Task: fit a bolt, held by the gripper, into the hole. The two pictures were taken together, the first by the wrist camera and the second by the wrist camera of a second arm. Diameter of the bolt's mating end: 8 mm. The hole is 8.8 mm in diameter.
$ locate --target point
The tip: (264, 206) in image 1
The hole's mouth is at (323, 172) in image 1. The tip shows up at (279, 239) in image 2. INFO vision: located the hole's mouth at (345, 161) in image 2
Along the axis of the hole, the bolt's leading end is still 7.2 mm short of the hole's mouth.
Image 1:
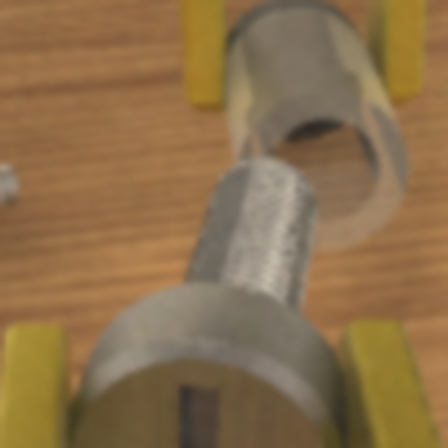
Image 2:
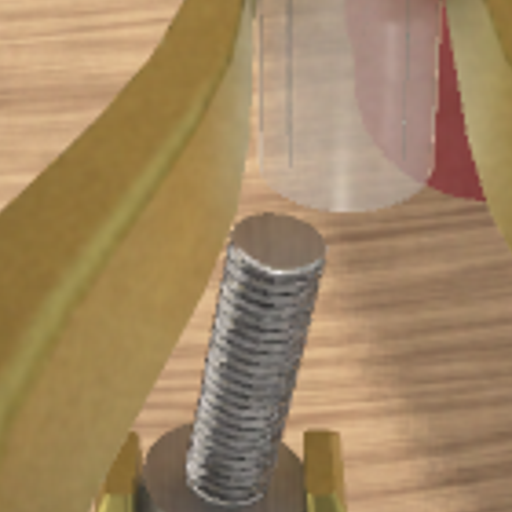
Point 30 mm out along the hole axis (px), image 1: (377, 366)
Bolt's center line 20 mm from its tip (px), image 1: (232, 335)
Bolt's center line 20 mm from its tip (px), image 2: (240, 415)
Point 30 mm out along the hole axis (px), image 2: (338, 431)
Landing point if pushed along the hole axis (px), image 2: (278, 165)
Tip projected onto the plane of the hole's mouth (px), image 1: (257, 167)
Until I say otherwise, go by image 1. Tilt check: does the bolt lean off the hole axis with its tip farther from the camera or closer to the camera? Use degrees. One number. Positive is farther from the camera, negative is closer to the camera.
+3
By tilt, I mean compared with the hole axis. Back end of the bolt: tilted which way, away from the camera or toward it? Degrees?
Toward the camera, 3°
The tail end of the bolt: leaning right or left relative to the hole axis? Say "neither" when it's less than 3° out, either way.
Left
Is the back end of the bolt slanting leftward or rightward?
It slants leftward.
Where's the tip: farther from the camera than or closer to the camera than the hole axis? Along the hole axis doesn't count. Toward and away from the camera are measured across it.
Closer
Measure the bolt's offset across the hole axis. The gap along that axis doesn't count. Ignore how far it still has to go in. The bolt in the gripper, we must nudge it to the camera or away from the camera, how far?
Away from the camera, 1.6 mm.
